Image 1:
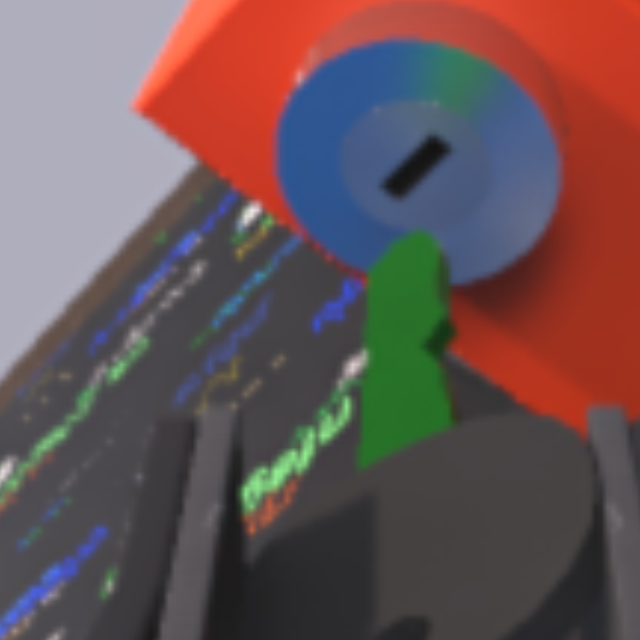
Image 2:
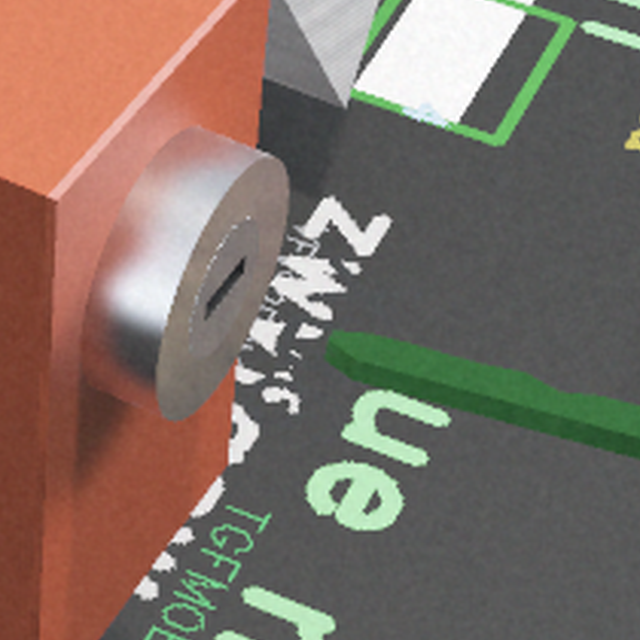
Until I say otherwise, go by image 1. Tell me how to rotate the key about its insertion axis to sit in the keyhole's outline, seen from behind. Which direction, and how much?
Counterclockwise, 20 degrees
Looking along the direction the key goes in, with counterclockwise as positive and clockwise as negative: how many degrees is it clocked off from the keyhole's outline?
-20°
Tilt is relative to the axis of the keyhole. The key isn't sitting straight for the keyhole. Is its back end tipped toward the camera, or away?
Toward
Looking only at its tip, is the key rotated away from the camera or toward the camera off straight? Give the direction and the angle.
Away from the camera, 10°
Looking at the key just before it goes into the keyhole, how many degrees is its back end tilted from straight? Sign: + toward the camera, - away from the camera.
+10°
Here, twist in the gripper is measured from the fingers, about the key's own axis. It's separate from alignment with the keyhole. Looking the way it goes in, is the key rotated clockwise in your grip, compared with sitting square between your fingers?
No
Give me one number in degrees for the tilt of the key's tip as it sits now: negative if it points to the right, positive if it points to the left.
+6°
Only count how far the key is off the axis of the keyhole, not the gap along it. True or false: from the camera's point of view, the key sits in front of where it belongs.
False
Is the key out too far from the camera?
Yes
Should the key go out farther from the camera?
No
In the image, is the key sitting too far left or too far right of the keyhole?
Right
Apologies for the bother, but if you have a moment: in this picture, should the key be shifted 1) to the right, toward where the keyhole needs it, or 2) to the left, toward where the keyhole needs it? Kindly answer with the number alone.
2
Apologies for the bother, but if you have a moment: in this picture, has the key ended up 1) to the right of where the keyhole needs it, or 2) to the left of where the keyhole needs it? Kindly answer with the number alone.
1
